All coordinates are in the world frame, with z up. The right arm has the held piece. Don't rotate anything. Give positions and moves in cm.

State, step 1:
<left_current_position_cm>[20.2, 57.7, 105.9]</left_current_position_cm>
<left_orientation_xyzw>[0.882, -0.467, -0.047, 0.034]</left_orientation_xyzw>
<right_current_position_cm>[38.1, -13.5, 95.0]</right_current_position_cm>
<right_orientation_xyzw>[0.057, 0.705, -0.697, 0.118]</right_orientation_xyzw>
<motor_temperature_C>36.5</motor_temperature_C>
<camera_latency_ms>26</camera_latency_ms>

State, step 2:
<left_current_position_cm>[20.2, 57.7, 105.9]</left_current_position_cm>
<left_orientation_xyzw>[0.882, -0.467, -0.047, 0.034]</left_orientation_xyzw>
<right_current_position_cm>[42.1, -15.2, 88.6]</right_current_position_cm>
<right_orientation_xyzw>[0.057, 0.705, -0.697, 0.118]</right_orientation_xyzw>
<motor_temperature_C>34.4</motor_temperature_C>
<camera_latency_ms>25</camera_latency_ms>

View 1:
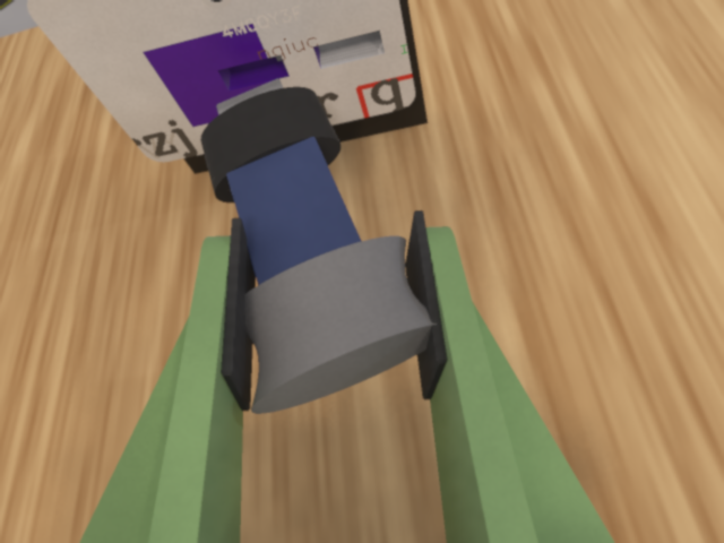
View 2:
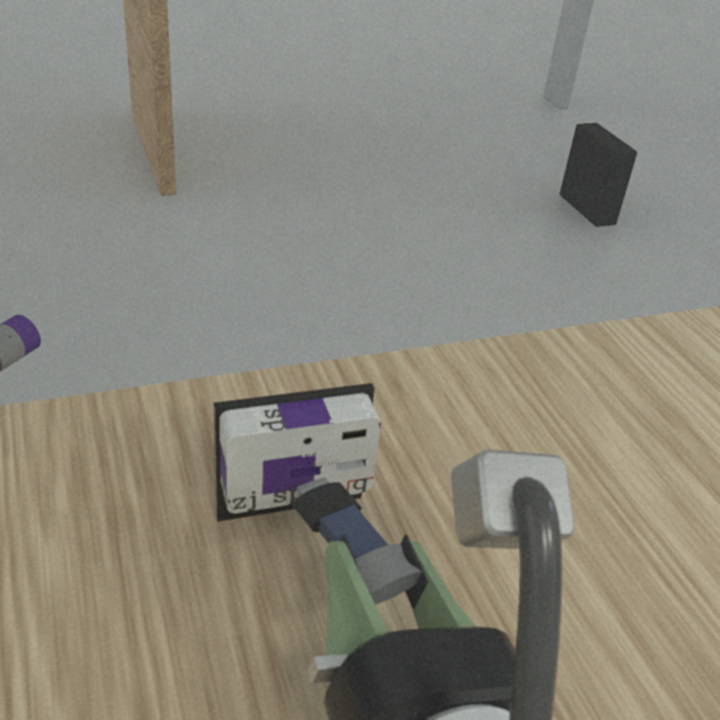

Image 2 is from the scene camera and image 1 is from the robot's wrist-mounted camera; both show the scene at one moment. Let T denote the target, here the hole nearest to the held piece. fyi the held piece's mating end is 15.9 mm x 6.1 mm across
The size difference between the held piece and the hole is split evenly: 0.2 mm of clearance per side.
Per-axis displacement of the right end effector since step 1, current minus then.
[4.0, -1.7, -6.4]
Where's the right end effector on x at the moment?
42.1
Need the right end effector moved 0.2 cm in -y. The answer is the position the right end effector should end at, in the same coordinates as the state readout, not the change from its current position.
[42.1, -15.4, 88.6]
